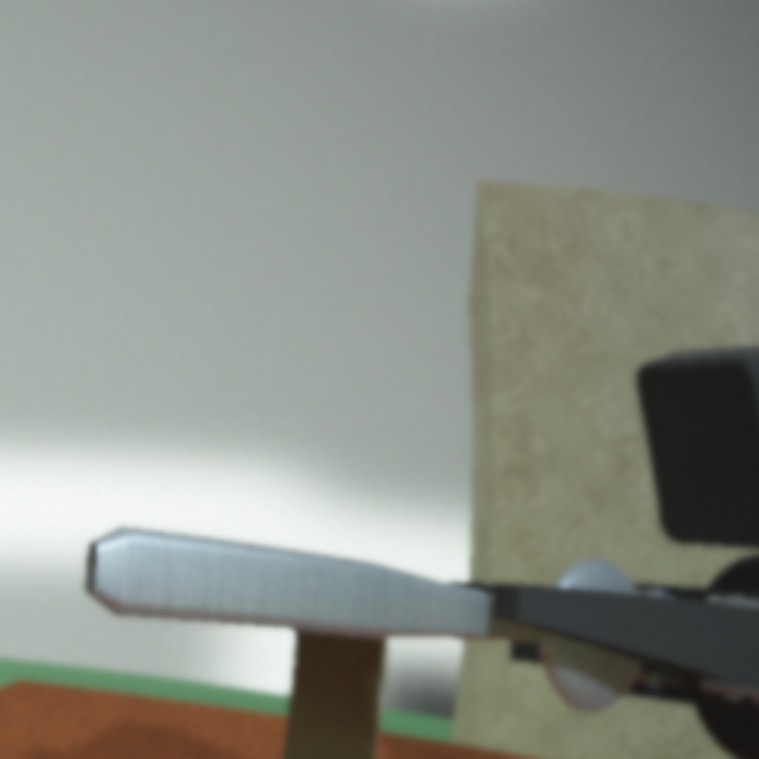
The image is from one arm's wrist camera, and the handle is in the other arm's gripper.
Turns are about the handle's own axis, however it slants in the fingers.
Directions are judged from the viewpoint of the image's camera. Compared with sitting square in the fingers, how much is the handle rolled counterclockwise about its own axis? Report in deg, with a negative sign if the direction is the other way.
-4
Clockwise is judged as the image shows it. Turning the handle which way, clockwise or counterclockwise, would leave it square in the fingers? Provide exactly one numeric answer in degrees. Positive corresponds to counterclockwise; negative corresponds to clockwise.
4
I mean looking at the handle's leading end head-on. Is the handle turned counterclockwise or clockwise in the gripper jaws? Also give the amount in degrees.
Clockwise, 4°
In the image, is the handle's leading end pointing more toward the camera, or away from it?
Toward
